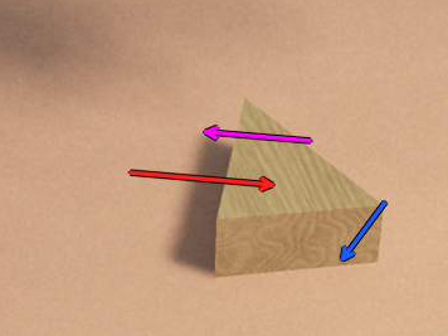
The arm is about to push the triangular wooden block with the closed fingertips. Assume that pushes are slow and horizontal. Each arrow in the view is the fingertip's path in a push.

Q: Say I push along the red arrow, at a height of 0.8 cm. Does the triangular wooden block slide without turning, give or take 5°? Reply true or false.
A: false

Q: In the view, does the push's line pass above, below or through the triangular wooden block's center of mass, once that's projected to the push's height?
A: Above it

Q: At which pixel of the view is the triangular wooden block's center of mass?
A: (278, 197)

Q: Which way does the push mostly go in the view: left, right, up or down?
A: right
